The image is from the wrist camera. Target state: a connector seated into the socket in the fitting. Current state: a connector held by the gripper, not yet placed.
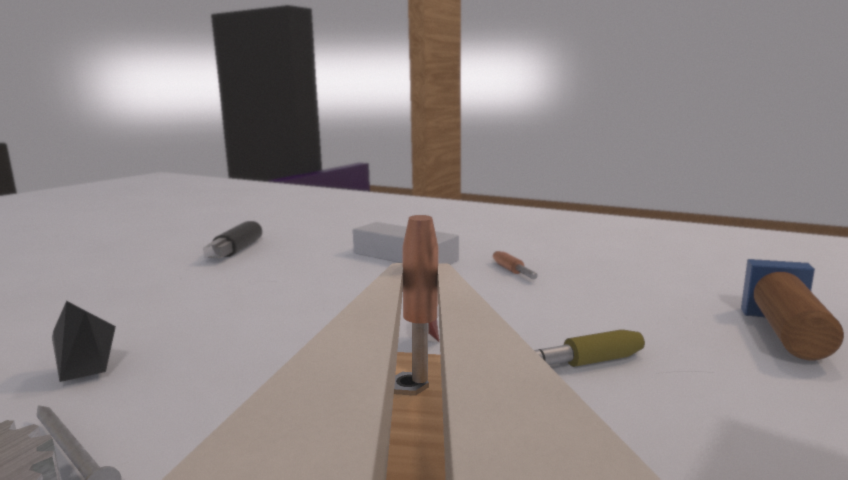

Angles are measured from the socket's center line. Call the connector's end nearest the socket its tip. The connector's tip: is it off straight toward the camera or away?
Away, by 2°.
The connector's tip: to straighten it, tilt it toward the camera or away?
Toward, by 2°.
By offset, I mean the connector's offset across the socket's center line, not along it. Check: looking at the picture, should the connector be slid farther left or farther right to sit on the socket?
Farther left
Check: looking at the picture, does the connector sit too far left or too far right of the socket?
Too far right
